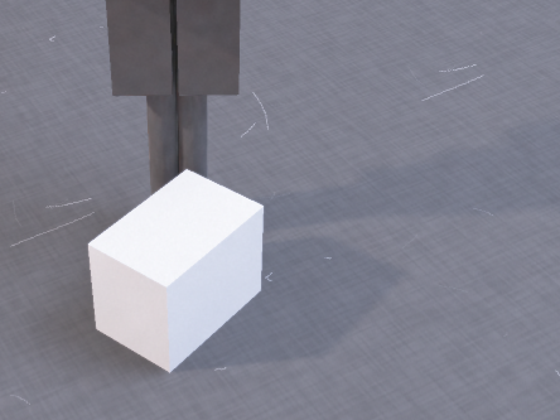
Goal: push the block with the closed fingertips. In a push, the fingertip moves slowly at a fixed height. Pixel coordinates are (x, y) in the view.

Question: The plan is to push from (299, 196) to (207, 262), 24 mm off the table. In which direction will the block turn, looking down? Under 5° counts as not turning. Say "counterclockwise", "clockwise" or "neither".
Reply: clockwise

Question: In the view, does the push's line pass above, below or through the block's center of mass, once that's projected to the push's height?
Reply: Below it

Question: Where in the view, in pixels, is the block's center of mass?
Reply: (178, 268)

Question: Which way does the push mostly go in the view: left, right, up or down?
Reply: left
